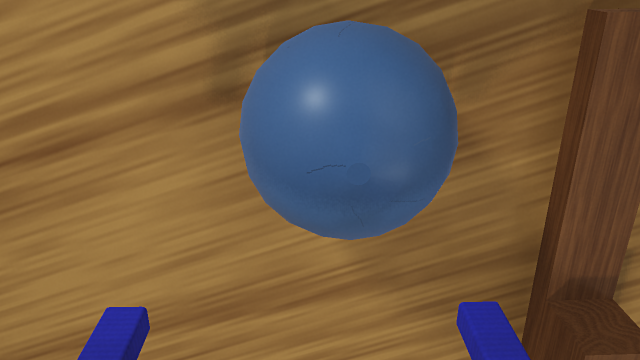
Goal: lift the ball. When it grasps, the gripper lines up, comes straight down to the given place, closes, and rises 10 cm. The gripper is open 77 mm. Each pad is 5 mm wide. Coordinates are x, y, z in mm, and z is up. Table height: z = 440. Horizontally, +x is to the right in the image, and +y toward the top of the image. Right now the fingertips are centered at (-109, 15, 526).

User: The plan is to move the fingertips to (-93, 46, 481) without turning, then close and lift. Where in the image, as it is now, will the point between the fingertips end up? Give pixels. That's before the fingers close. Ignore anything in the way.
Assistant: (354, 139)

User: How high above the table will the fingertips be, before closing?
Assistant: 41 mm

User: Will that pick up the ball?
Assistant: Yes
